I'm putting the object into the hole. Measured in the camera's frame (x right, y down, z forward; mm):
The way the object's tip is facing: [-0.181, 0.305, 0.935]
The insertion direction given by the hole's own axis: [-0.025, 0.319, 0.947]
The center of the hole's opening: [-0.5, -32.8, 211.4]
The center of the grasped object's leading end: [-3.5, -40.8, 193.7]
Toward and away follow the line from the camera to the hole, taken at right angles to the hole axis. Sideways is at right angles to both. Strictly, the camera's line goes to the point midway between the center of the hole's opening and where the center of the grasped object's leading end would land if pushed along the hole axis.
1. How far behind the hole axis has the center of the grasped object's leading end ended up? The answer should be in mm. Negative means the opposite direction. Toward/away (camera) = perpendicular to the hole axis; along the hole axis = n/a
1.9
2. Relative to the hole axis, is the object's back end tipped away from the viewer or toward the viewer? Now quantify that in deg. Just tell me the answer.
0°
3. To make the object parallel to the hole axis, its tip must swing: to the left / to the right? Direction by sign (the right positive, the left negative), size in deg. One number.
9
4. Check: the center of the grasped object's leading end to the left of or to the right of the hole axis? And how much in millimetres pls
3.6 mm left
